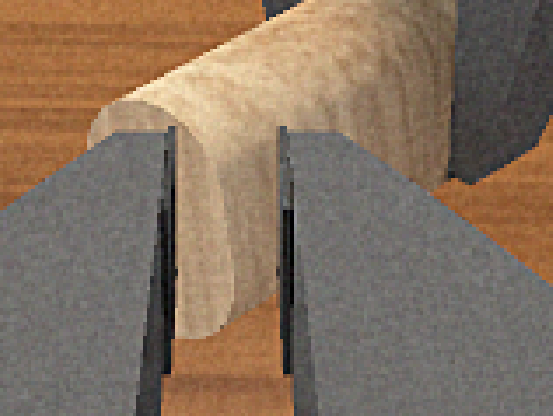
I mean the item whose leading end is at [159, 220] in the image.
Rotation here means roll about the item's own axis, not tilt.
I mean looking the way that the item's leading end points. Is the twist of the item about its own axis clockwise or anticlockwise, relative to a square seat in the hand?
Clockwise

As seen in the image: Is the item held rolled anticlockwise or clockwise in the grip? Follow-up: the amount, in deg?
12 deg anticlockwise
